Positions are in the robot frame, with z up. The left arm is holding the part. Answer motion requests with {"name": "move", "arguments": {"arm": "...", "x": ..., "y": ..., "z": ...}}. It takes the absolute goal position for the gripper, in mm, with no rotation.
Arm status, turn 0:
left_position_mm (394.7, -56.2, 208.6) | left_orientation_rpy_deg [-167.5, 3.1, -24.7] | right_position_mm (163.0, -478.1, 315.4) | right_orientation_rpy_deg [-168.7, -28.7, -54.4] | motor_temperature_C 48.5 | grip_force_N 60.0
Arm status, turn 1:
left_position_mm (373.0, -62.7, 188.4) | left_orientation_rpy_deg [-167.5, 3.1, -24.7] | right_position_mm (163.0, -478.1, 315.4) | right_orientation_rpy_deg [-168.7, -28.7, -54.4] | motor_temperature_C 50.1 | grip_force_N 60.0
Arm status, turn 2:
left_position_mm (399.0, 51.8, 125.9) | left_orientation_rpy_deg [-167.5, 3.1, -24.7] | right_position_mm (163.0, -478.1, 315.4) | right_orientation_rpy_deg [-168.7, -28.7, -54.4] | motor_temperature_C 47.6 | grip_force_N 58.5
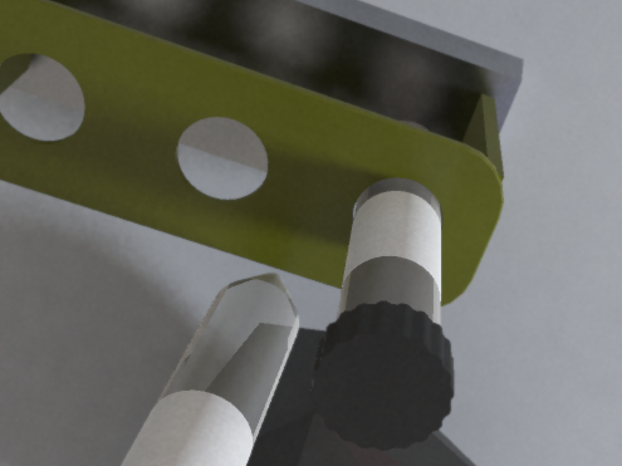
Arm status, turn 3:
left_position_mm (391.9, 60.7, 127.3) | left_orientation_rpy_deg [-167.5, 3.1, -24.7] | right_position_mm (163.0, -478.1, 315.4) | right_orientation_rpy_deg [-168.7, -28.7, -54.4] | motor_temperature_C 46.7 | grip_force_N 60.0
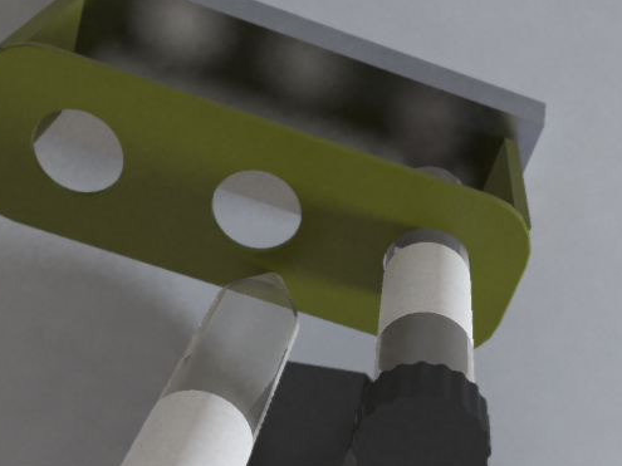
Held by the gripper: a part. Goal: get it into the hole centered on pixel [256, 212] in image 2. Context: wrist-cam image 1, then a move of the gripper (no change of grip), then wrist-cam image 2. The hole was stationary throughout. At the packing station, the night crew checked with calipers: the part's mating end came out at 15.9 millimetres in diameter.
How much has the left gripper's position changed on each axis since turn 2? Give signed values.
(-7.1, 8.9, 1.4)
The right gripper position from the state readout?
(163.0, -478.1, 315.4)
